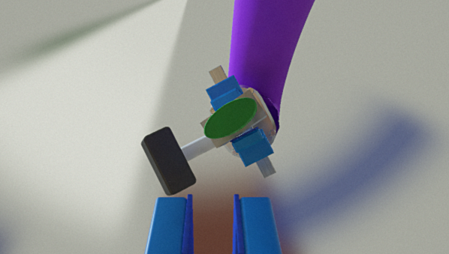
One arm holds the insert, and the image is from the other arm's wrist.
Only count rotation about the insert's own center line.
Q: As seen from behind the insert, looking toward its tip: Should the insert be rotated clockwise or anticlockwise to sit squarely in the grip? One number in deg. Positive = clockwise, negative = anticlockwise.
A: -7

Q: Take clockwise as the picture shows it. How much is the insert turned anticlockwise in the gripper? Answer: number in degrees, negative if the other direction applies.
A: +7

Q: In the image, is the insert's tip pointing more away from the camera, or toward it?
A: toward
